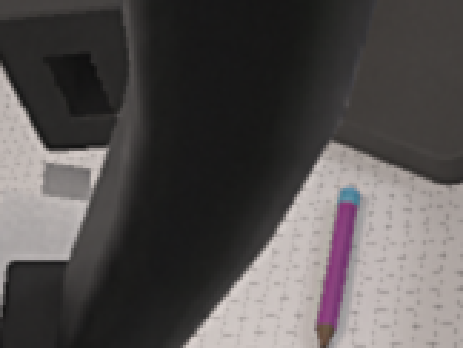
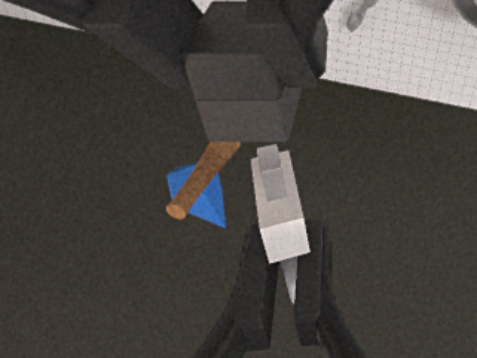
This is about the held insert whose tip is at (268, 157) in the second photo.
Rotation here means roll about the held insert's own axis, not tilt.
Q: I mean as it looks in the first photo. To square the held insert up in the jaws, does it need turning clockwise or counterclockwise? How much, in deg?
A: Counterclockwise, 13°

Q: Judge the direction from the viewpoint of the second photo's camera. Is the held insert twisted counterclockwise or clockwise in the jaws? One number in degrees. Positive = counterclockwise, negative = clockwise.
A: 13

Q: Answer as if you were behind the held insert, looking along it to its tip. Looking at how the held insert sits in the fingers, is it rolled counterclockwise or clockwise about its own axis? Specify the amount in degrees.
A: Clockwise, 13°

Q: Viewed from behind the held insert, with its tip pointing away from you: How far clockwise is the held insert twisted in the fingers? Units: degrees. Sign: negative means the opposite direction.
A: 13
